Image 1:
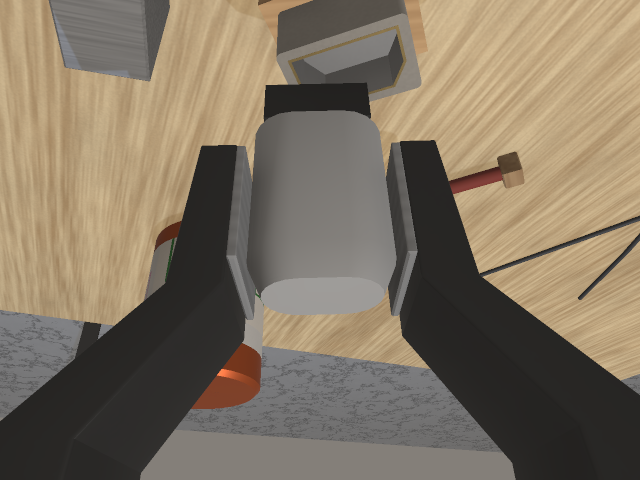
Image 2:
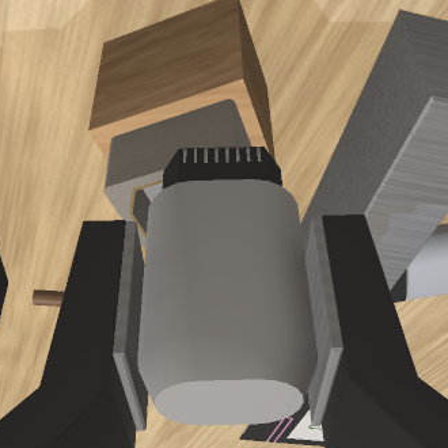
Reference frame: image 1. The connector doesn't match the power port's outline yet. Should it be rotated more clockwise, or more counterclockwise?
It should be rotated more counterclockwise.
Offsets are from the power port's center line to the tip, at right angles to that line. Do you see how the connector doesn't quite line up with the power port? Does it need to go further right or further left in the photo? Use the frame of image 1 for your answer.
It needs to go further right.
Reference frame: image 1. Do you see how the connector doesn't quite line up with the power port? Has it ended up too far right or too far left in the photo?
It's ended up too far left.
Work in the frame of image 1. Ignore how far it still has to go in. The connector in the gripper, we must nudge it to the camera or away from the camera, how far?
To the camera, 7 mm.
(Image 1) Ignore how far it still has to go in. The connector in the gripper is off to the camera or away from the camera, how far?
Away from the camera, 7 mm.
